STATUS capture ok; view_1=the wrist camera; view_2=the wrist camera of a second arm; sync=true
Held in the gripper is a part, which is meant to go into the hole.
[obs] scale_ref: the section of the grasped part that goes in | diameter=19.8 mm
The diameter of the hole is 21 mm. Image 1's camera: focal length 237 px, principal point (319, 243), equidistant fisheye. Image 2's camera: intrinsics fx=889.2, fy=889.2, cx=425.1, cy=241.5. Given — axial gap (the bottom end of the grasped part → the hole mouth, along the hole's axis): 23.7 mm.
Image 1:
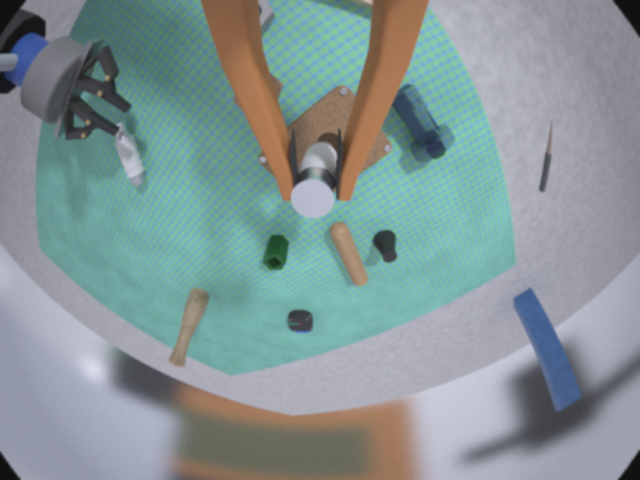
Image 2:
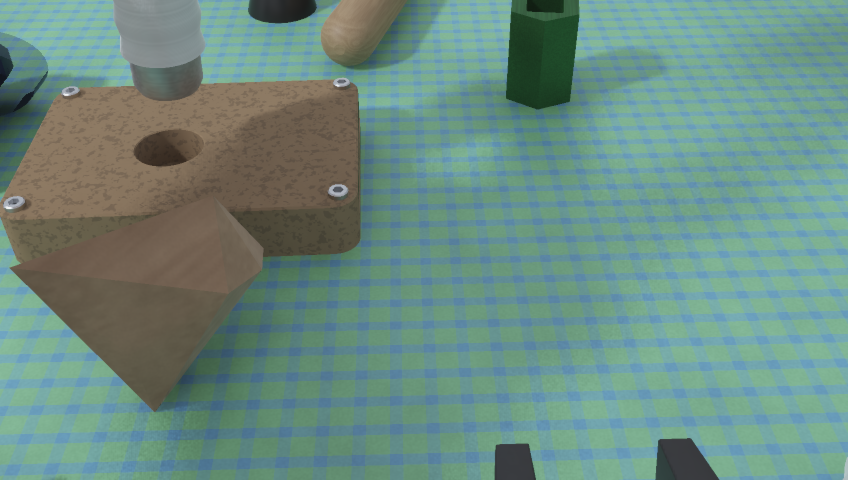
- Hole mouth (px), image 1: (328, 144)
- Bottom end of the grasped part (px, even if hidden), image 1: (322, 153)
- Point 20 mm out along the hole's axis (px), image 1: (329, 151)
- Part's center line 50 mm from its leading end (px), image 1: (316, 179)
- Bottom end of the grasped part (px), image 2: (169, 84)
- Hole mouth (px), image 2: (169, 146)
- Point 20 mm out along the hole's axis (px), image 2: (156, 89)
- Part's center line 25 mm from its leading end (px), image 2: (156, 5)
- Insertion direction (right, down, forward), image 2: [0.01, 0.77, 0.63]
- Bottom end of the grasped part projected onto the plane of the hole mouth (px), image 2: (183, 152)
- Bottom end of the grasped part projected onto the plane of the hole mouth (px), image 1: (321, 144)
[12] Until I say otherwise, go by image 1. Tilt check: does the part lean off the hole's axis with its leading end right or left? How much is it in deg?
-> Right, 4°
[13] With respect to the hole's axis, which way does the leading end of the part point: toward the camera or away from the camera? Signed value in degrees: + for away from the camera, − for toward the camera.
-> 1
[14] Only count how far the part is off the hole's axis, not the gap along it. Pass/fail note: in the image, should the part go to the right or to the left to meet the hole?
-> To the right
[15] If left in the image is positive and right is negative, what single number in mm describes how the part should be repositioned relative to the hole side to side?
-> -6.2 mm
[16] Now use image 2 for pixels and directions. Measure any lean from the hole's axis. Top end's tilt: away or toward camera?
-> toward
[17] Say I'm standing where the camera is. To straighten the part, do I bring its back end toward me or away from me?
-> Away
